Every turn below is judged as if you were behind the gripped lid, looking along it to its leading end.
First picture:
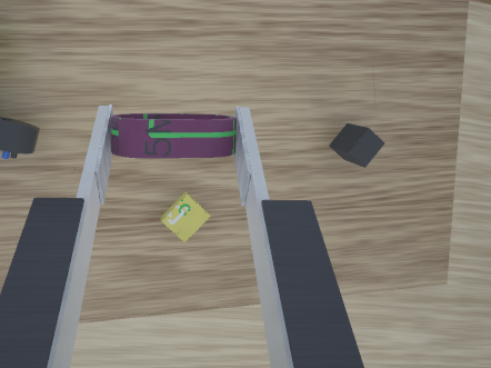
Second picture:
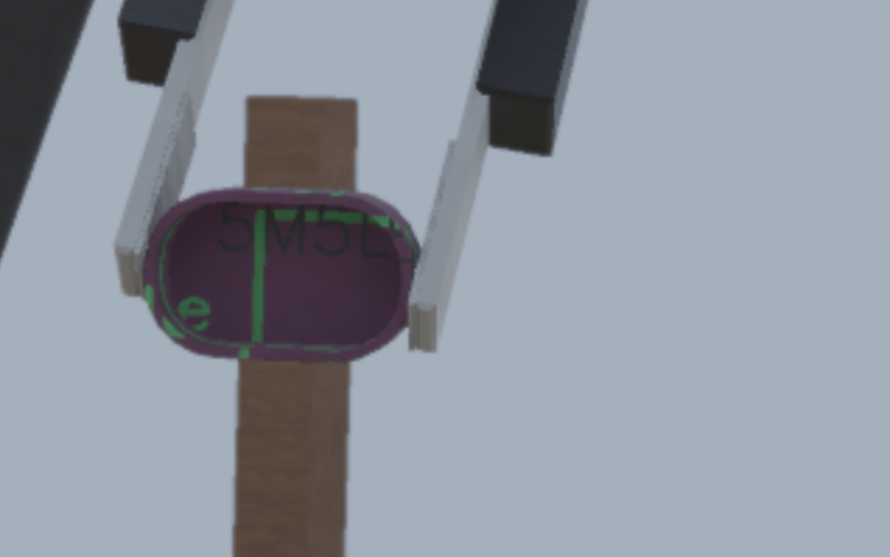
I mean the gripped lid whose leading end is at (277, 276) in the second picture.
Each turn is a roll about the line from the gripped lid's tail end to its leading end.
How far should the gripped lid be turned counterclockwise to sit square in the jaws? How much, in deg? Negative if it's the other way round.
9
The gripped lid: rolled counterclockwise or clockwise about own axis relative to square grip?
Clockwise
